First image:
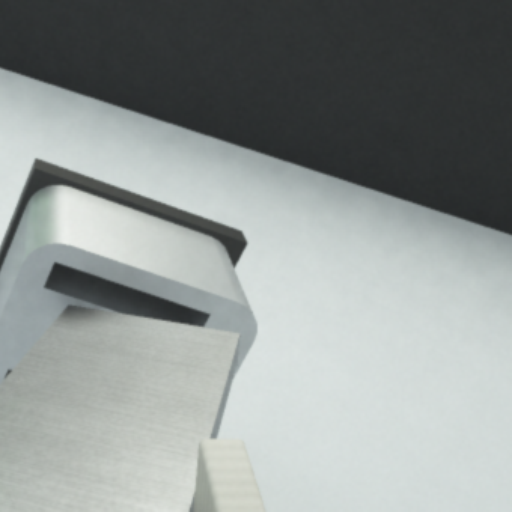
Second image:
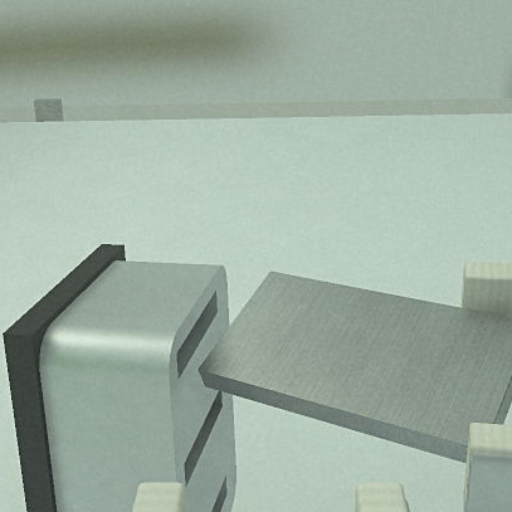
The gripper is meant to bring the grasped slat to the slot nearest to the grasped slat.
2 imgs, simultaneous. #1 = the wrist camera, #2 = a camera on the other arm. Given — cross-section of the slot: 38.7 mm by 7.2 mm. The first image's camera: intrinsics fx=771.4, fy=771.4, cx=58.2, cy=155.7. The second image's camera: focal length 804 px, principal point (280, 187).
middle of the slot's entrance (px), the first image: (127, 301)
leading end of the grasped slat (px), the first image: (150, 332)
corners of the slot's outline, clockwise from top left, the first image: (54, 261), (210, 314), (197, 338), (43, 287)
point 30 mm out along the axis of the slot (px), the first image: (140, 383)
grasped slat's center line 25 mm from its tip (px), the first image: (120, 386)
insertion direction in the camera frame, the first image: [0.00, -0.36, 0.93]
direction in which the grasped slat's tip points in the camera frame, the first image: [0.33, -0.20, 0.92]
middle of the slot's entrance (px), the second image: (198, 331)
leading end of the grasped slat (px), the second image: (238, 325)
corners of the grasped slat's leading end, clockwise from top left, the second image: (270, 270), (275, 287), (204, 386), (197, 369)
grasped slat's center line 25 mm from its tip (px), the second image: (320, 345)
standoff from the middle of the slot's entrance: 9.9 mm
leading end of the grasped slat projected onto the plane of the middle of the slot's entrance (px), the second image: (203, 323)
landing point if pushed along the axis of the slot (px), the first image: (145, 307)
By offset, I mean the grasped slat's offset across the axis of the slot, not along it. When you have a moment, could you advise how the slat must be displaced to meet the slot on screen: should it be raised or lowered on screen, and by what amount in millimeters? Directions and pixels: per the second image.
Lowered, 2.0 mm
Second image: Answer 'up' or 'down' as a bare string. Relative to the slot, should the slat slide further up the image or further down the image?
down
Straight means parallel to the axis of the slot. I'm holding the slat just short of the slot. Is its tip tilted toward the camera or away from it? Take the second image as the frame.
Away from the camera.
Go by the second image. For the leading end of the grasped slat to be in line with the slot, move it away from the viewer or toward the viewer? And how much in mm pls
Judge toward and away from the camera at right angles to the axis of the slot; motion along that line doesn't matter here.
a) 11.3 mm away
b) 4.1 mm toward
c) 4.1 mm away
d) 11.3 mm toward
b
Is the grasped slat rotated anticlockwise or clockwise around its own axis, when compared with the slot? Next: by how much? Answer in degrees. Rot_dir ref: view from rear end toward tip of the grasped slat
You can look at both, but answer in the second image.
21 degrees anticlockwise
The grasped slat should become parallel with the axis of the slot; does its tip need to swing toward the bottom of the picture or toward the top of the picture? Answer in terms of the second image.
down
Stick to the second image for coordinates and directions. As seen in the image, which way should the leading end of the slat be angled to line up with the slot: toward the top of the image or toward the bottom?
bottom
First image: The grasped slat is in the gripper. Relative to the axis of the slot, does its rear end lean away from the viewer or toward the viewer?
toward
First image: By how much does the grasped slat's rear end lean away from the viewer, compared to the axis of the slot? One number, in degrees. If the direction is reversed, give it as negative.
-13
